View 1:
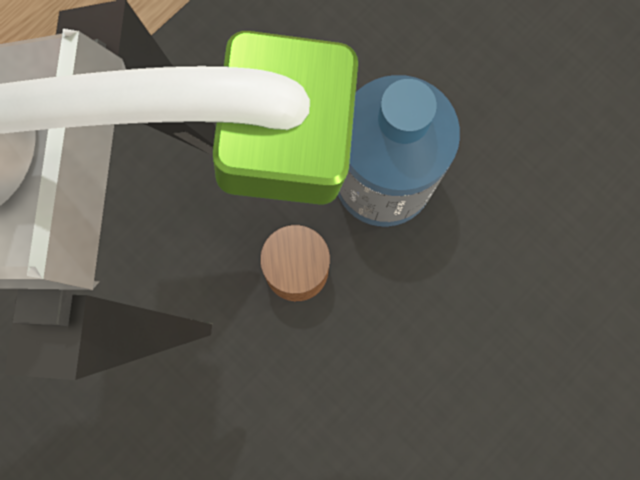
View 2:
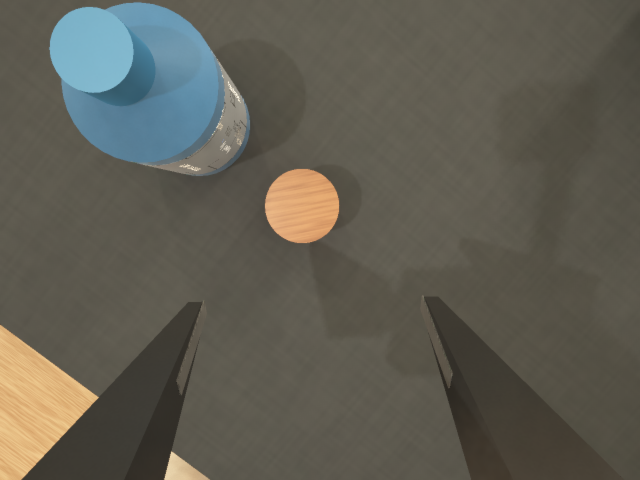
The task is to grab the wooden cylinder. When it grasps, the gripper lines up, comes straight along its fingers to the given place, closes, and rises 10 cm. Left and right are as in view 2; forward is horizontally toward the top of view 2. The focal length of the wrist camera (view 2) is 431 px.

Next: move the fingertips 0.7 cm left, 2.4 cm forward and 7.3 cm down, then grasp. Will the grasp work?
No
